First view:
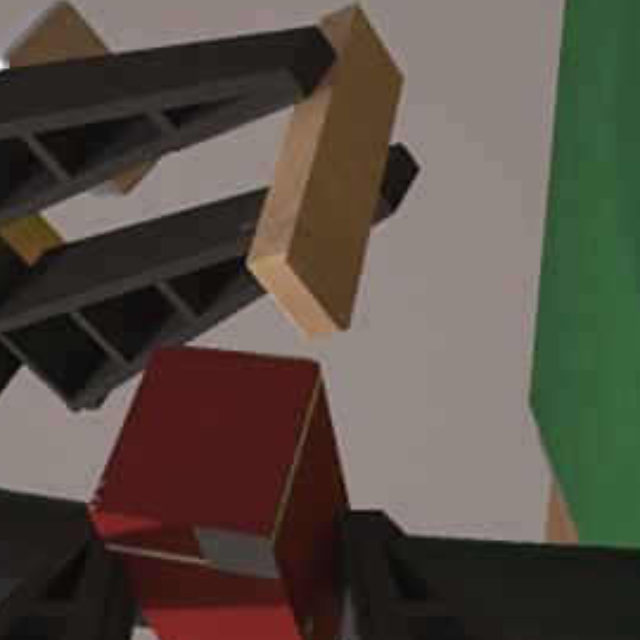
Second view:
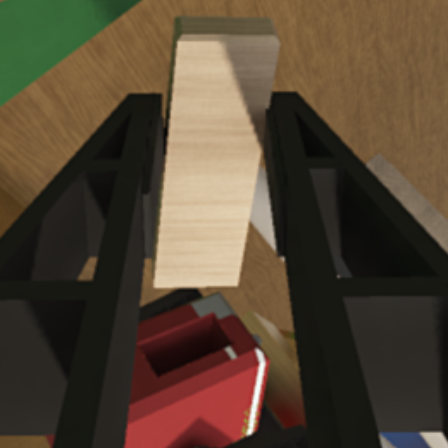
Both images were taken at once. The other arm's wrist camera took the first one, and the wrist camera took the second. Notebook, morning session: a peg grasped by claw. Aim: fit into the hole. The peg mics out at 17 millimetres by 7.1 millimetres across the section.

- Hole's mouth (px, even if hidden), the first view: (258, 414)
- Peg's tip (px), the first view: (297, 301)
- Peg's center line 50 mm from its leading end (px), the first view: (353, 86)
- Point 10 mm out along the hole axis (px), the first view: (277, 356)
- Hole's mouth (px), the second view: (186, 343)
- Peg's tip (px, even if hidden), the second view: (193, 275)
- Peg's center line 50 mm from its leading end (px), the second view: (219, 81)
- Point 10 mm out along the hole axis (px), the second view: (190, 311)
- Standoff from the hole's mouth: 20.1 mm
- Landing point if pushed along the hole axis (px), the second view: (185, 342)
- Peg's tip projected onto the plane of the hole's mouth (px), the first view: (260, 414)
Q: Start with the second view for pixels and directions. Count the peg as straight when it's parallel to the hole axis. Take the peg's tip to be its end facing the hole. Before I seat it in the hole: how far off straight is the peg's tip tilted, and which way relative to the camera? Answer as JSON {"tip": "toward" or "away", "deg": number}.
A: {"tip": "away", "deg": 4}
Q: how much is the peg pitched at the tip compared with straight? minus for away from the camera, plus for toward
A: -4°
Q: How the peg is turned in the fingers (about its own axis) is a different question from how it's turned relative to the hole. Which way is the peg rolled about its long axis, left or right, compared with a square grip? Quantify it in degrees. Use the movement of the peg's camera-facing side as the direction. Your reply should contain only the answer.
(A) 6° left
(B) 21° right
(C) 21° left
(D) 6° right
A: D
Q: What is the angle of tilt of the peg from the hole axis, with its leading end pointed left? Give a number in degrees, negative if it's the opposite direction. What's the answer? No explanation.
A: 1
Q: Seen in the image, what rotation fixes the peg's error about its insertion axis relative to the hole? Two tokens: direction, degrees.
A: anticlockwise 24
